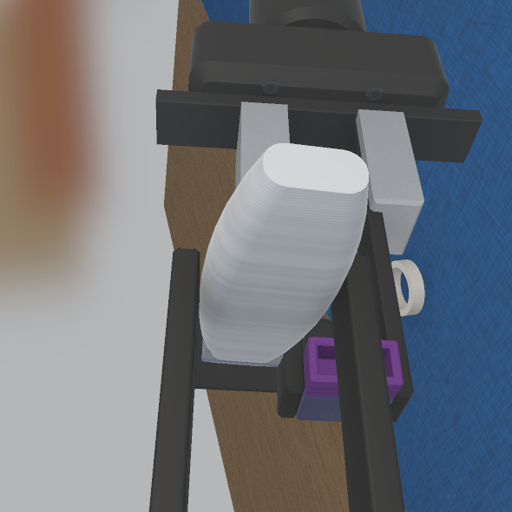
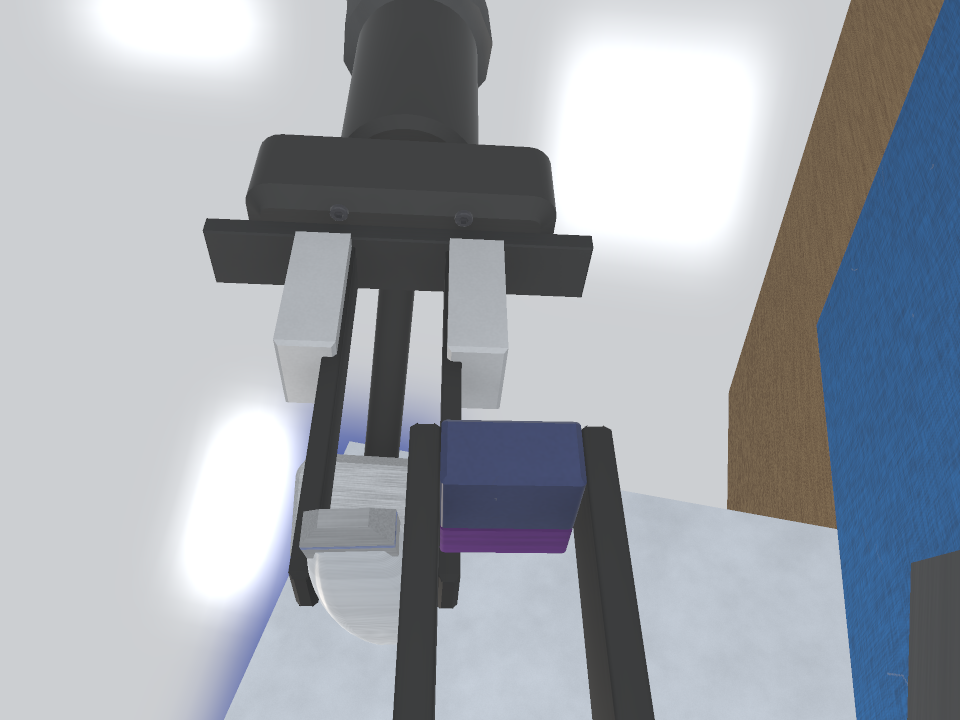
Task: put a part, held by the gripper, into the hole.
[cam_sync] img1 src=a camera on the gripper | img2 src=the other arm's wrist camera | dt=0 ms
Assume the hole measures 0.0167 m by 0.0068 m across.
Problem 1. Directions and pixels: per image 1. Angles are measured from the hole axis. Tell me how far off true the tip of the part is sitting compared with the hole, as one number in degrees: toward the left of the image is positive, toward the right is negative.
6°
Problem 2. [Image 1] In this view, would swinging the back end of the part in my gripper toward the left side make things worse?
No
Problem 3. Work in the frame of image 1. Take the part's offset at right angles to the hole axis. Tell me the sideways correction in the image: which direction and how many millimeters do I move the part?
Right, 25 mm
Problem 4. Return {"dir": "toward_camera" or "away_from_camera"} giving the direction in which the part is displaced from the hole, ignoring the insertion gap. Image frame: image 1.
{"dir": "toward_camera"}
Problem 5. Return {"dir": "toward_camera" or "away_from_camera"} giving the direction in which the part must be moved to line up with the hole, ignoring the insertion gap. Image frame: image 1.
{"dir": "away_from_camera"}
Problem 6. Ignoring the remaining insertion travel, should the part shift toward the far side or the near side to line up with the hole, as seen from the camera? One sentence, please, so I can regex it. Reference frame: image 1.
It should shift toward the far side.
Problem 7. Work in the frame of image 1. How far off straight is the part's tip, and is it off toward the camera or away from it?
3°, away from the camera
